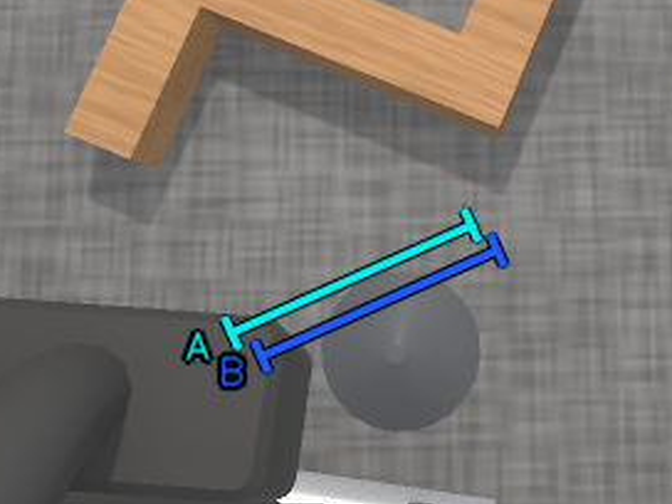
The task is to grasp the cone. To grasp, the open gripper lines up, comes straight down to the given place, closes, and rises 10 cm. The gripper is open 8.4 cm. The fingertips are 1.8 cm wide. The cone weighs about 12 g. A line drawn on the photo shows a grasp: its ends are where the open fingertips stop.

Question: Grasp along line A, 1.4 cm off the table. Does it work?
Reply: No
